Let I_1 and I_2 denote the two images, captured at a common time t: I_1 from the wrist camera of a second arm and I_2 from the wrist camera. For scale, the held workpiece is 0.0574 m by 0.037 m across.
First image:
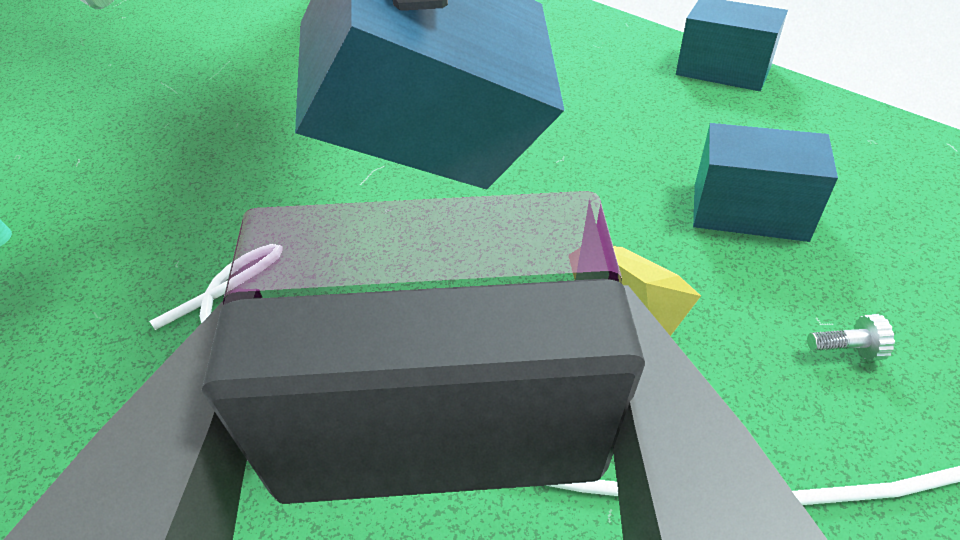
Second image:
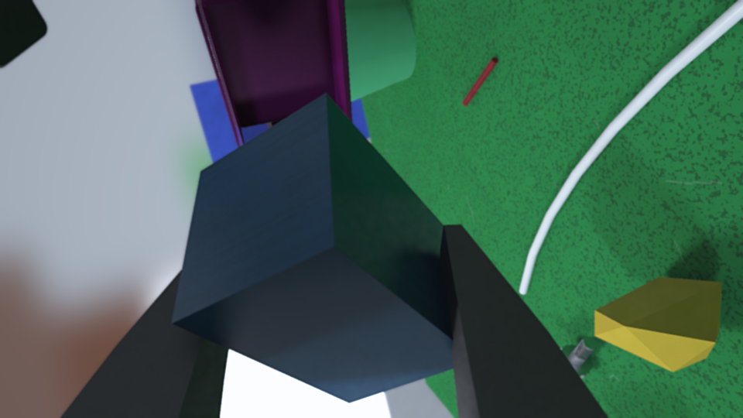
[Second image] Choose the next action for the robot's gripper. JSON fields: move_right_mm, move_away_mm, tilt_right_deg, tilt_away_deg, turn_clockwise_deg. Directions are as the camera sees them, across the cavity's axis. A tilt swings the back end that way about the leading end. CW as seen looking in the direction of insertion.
{"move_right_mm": -2.3, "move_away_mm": -1.3, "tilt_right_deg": 11, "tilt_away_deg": 3, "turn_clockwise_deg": 31}

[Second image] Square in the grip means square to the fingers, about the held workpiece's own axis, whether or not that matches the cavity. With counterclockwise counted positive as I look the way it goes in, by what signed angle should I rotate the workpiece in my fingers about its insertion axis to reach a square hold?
-31°

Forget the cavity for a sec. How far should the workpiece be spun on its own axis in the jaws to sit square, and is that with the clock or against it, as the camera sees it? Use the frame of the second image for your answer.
31 degrees with the clock
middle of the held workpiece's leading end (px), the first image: (430, 122)
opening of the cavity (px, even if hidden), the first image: (430, 276)
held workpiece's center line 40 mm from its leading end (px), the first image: (422, 13)
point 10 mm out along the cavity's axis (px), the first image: (429, 239)
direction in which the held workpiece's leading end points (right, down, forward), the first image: [0.10, 0.88, -0.47]
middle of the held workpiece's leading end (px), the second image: (335, 202)
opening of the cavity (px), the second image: (287, 83)
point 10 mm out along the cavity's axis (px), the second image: (293, 101)
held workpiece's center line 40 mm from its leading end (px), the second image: (343, 342)
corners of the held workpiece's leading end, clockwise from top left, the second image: (200, 170), (326, 92), (446, 227), (341, 275)
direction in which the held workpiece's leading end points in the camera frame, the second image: [-0.09, -0.76, 0.65]
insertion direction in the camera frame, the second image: [-0.29, -0.74, 0.60]
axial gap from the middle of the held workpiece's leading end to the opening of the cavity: 53.1 mm
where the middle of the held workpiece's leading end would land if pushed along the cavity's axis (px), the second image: (294, 84)
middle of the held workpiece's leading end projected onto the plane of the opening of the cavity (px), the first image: (436, 284)
